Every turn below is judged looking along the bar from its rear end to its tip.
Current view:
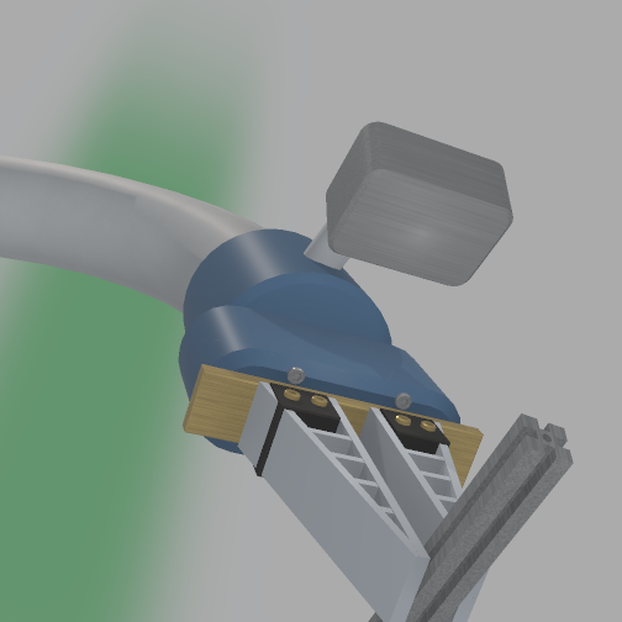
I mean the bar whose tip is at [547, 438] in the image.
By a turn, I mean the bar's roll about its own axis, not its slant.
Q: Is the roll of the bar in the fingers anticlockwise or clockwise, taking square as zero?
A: Anticlockwise
